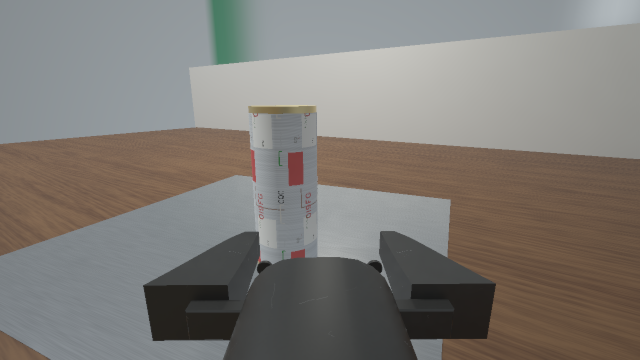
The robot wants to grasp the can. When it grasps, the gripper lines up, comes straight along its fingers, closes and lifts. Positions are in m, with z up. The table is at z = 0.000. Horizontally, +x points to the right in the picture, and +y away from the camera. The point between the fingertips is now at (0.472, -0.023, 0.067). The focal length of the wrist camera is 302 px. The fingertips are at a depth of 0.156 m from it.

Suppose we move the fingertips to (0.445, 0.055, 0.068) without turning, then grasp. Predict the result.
A finger catches its edge, and pushes it aside.
